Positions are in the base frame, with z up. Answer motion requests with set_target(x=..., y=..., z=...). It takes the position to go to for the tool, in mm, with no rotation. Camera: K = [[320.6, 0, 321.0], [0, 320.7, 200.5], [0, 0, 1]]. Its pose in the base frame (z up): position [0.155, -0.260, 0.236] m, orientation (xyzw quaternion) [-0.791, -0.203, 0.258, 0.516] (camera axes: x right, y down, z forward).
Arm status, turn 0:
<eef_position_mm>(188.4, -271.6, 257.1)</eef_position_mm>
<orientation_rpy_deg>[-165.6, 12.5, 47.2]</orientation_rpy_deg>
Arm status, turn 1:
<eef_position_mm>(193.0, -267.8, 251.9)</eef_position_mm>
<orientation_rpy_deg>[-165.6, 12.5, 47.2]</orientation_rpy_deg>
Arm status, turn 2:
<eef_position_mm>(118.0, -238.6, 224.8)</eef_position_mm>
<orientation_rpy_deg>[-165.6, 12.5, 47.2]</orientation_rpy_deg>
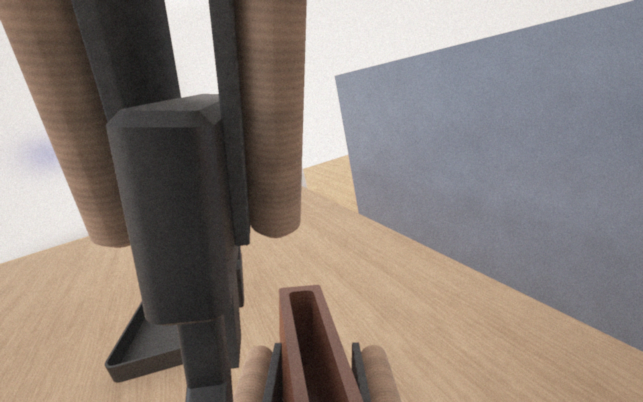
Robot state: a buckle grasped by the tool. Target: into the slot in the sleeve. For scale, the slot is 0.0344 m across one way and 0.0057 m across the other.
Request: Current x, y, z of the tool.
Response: (118.0, -238.6, 224.8)

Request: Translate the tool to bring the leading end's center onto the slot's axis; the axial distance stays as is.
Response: set_target(x=125.4, y=-225.9, z=221.4)

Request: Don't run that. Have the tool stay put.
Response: set_target(x=118.0, y=-238.6, z=224.8)
